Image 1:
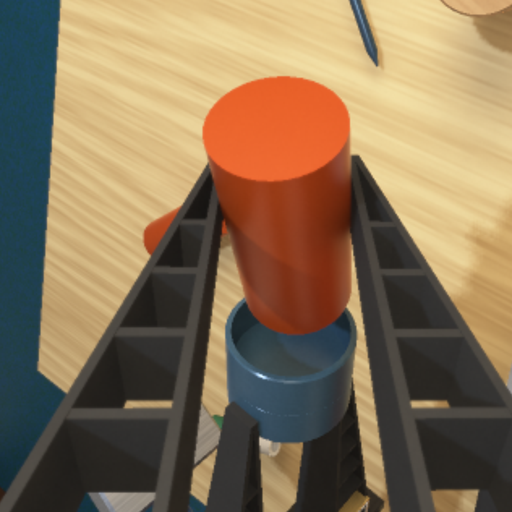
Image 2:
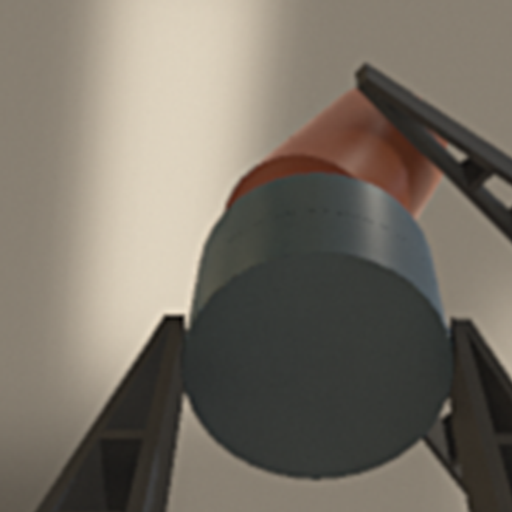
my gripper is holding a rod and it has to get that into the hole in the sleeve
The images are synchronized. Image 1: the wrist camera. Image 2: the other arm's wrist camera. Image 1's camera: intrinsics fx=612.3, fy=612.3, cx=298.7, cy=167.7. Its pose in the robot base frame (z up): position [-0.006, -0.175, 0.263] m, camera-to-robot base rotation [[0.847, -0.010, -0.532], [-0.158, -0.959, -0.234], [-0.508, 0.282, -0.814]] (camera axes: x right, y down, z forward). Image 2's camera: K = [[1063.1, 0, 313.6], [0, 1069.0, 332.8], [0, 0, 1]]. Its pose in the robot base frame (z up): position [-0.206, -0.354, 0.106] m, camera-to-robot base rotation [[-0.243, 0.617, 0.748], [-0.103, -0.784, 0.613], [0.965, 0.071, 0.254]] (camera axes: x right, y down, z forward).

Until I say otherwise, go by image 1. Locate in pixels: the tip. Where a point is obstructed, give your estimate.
[297, 284]
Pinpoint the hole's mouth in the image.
[291, 327]
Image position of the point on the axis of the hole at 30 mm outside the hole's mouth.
[294, 237]
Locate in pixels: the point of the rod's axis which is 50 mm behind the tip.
[279, 149]
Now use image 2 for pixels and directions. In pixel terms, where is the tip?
[302, 239]
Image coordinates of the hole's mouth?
[316, 282]
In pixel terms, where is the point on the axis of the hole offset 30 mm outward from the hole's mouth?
[314, 197]
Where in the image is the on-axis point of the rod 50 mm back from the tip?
[373, 158]
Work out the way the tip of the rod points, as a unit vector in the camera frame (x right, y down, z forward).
[-0.27, 0.40, -0.88]
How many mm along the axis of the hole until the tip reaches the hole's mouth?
13.7 mm
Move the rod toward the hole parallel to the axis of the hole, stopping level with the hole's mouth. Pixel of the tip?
[302, 281]
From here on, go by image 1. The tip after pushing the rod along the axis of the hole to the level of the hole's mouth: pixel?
[296, 323]
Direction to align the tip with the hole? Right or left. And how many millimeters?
left, 1.3 mm
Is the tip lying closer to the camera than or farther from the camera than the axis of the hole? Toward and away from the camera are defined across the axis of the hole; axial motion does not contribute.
farther
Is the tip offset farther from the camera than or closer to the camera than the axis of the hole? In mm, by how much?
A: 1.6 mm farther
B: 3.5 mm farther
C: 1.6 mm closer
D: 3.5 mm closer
A
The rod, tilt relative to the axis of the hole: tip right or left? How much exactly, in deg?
right, 5°
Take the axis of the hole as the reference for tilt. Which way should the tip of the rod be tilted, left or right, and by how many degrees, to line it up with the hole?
Left, 5 degrees
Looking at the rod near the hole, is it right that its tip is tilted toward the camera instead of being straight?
No
